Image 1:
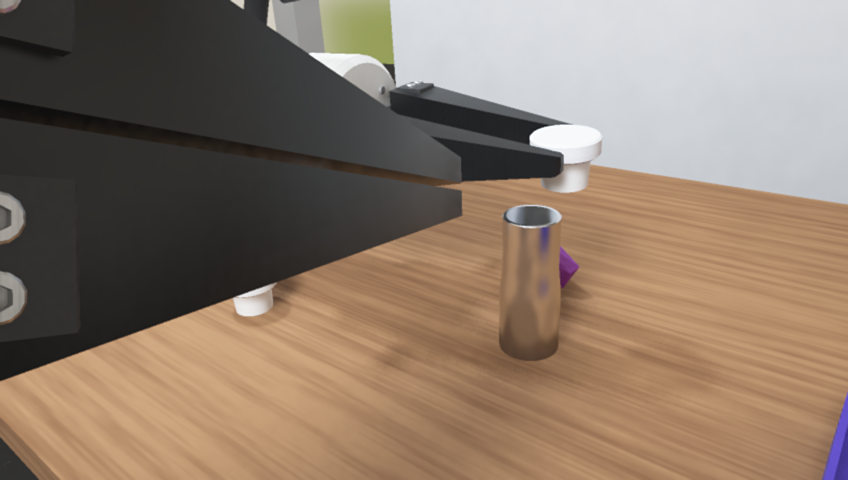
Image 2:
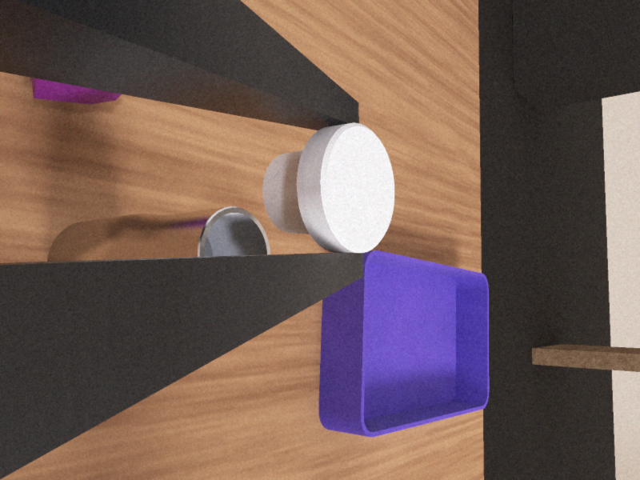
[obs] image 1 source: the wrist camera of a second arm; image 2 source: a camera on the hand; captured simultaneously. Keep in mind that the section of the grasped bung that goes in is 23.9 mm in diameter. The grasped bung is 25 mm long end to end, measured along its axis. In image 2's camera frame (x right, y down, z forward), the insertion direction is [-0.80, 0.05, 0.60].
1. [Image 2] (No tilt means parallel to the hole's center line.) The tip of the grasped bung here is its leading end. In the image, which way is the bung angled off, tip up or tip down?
Tip up
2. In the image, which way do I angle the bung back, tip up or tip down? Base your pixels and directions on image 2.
Tip down
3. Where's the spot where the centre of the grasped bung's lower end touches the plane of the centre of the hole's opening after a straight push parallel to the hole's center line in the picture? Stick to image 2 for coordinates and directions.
(258, 197)
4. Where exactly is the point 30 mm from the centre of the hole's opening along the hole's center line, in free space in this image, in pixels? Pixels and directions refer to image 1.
(533, 156)
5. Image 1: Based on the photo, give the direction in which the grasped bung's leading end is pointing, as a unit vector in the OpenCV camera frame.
[0.08, 0.89, 0.46]
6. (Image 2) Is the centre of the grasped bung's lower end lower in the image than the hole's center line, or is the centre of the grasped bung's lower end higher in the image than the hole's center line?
Higher
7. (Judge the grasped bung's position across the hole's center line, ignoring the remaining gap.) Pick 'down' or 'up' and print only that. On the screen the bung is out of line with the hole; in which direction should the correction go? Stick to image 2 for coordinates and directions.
down
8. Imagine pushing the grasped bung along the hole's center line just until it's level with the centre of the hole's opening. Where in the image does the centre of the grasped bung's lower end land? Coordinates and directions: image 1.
(563, 206)
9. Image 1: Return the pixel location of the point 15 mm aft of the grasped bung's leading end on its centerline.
(565, 154)
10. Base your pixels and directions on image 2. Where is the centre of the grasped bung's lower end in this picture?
(290, 193)
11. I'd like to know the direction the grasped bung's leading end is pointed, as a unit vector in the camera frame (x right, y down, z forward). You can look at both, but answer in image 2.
[-0.79, 0.01, 0.61]
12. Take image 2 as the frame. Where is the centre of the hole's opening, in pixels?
(237, 256)
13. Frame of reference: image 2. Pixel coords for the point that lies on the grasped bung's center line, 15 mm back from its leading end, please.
(332, 190)
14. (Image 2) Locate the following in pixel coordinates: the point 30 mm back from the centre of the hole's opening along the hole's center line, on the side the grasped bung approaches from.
(321, 251)
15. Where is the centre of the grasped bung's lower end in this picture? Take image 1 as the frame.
(564, 183)
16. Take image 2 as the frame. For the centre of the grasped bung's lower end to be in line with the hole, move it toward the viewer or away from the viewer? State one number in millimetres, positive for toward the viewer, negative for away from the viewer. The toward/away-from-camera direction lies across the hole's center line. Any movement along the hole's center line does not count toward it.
11
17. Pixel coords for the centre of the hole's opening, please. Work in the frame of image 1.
(531, 215)
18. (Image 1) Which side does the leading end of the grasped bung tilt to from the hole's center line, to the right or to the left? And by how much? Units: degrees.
Right, 1.2°
